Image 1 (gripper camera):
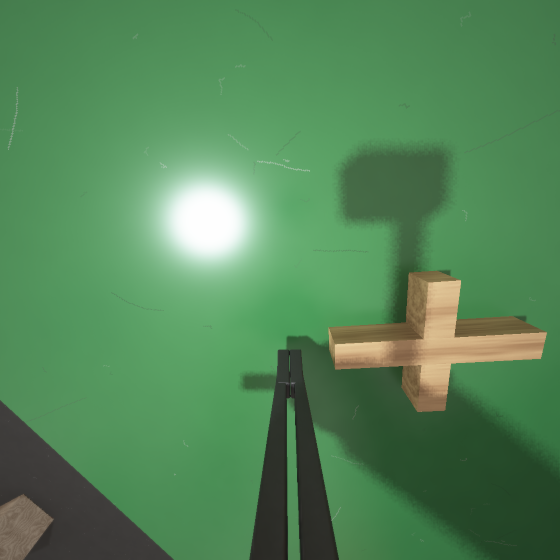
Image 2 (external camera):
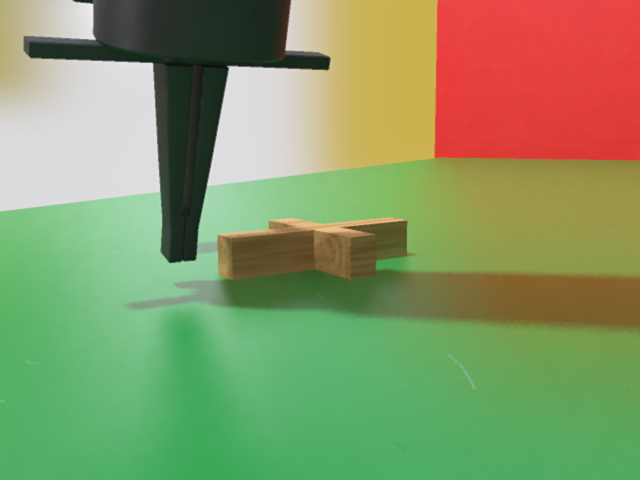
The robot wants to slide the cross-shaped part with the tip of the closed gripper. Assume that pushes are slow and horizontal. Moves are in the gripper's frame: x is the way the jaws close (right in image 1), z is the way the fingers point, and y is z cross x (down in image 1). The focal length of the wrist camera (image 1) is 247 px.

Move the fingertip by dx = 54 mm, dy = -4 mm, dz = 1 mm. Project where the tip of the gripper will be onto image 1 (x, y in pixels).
(388, 347)

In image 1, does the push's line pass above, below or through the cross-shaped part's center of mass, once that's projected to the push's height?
Through it

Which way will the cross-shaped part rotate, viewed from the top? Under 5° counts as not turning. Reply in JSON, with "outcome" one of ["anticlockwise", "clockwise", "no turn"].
{"outcome": "no turn"}

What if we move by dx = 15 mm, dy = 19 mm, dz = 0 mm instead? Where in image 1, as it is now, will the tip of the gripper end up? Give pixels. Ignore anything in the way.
(314, 377)

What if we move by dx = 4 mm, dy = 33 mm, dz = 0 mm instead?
(296, 392)
